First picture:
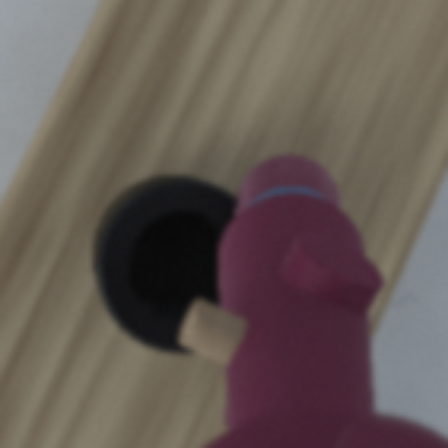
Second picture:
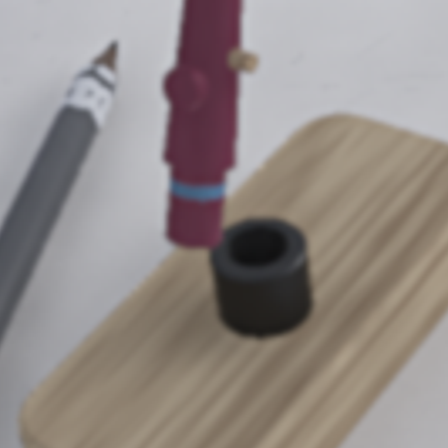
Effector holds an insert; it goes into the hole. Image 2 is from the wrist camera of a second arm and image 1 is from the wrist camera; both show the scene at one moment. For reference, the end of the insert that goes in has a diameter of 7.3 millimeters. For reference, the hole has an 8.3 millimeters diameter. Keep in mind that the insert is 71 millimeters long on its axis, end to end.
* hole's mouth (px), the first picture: (183, 266)
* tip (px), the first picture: (288, 200)
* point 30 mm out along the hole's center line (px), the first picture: (239, 321)
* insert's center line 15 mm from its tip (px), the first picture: (294, 293)
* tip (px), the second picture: (192, 238)
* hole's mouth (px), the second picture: (257, 246)
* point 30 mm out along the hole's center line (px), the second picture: (231, 54)
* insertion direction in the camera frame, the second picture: [0.10, 0.75, 0.65]
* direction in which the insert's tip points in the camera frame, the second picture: [-0.09, 0.91, 0.39]
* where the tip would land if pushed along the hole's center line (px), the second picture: (198, 271)
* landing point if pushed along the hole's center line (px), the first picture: (275, 197)

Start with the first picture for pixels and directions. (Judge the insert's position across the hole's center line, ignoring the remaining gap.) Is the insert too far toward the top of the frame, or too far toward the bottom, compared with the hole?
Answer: Too far toward the top

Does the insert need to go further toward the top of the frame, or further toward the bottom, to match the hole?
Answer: Further toward the bottom

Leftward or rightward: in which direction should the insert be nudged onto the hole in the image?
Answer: Leftward

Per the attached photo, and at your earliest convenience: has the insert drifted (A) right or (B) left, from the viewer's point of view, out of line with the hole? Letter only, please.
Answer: A

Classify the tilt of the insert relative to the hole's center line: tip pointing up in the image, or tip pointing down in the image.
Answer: up

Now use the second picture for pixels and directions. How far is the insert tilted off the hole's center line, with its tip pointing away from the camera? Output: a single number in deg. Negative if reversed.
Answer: -16

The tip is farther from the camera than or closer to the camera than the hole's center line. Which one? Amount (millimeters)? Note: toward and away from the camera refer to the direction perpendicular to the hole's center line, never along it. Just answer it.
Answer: 3.0 mm closer

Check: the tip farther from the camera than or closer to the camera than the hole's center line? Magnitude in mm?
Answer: 3.0 mm closer
